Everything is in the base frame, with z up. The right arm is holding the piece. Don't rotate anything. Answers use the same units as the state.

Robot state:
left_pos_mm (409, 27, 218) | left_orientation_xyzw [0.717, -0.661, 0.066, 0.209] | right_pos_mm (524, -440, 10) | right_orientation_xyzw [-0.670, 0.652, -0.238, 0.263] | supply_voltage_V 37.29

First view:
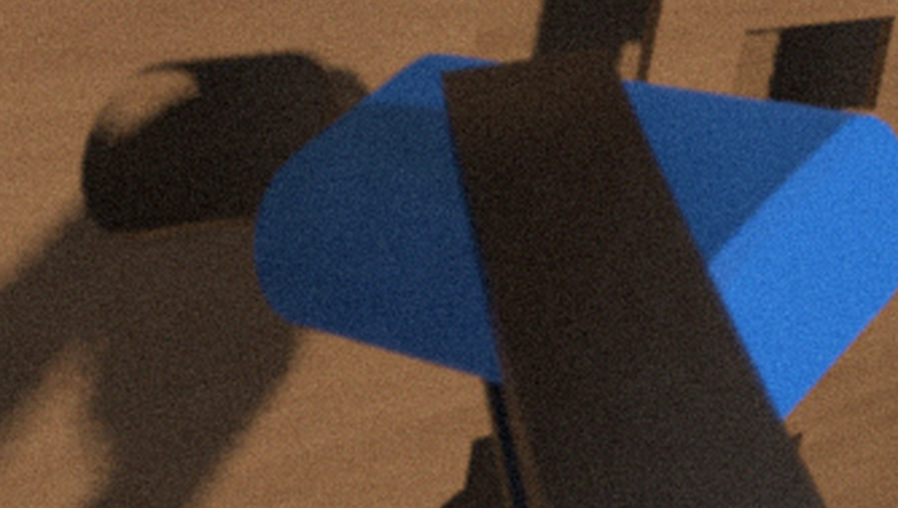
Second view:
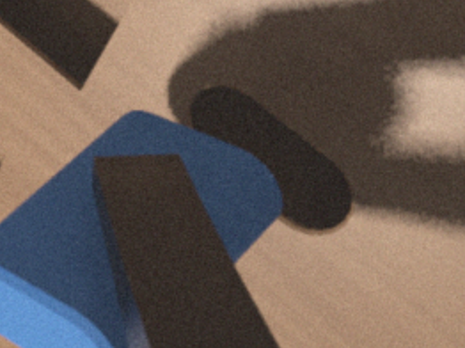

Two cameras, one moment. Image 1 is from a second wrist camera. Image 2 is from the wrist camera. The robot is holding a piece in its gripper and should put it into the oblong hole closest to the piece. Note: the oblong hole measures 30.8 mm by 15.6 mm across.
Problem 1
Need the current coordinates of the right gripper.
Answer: (524, -440, 10)
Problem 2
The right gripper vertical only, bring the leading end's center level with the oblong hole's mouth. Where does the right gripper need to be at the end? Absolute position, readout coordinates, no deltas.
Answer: (524, -440, -1)
